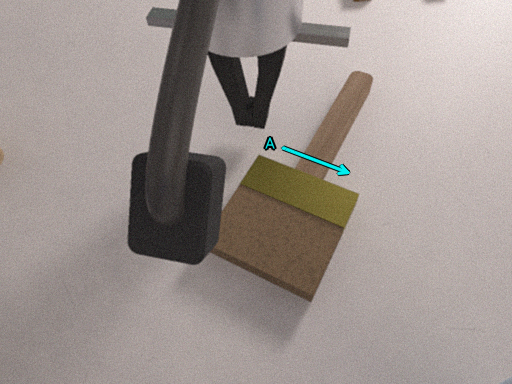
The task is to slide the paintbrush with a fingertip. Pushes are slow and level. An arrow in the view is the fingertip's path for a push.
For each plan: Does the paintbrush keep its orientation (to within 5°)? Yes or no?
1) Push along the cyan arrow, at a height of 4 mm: No
